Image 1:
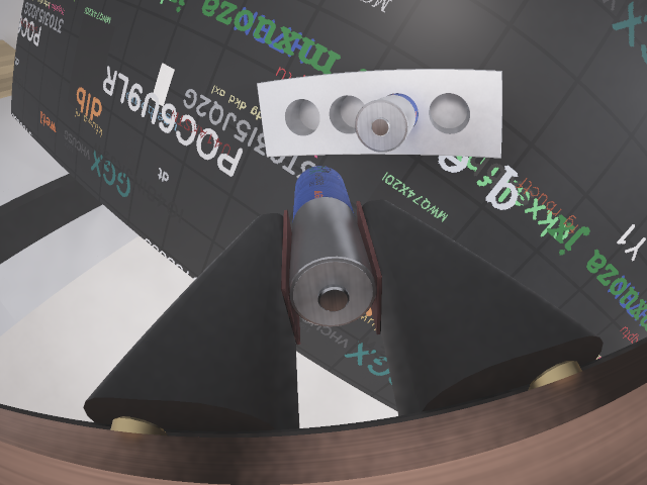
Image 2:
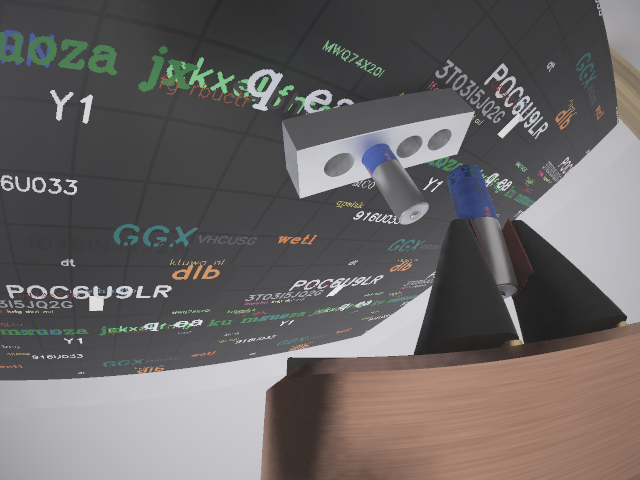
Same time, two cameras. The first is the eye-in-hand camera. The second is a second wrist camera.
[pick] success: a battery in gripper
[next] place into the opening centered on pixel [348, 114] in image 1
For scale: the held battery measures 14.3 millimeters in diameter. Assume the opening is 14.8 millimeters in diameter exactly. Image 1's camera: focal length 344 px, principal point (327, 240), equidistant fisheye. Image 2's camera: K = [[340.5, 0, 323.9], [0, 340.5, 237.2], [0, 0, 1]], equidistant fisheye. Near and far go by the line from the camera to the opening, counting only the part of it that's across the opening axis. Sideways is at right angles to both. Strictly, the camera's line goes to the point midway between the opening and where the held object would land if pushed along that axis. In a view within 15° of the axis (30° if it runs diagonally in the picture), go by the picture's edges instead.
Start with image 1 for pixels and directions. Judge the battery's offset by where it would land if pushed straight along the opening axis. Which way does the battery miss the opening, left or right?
right
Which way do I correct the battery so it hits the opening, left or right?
left
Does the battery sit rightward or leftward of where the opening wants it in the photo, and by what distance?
Rightward, 2 mm
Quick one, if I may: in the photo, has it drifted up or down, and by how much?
Down, 17 mm
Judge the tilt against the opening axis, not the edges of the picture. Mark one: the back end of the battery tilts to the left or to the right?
right
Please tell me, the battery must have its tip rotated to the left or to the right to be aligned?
To the right.
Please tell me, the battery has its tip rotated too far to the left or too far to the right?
Too far to the left.
